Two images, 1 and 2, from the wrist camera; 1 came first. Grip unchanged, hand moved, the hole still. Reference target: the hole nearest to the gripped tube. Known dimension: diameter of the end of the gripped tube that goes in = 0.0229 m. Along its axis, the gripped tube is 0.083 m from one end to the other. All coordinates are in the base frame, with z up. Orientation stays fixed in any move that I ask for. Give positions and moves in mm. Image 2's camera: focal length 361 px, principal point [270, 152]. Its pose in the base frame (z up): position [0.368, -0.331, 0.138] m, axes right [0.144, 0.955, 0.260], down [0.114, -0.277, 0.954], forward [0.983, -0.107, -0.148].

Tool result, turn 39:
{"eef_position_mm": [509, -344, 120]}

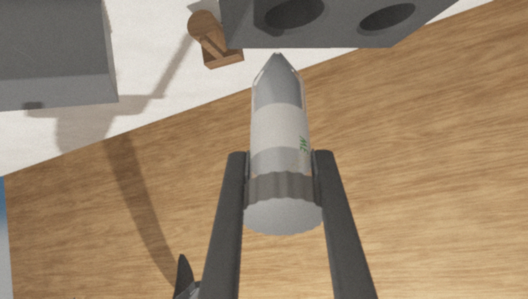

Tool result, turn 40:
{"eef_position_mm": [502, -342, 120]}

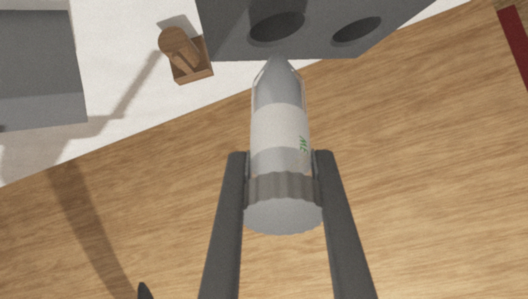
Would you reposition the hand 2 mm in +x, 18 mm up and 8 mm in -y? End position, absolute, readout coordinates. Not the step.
[504, -350, 138]
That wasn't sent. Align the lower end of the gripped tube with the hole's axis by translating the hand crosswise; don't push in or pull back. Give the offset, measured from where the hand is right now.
[-4, 4, 0]
